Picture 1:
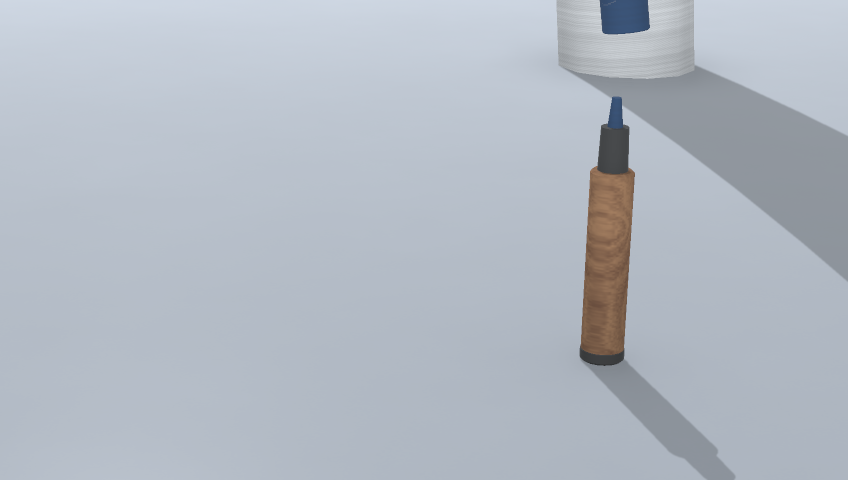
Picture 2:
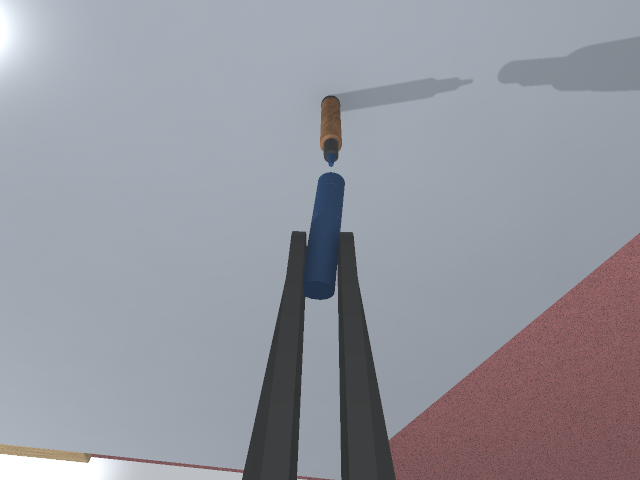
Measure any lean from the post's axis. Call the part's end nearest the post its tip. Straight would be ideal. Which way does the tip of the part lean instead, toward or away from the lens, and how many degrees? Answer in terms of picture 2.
Toward the lens, 6.9°

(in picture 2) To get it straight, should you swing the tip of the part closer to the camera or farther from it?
farther

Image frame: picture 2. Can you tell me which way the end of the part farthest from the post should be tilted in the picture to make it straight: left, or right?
Right

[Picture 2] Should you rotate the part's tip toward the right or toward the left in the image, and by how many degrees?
Toward the left, 5.3°

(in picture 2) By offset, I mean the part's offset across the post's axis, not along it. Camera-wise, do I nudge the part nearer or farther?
farther
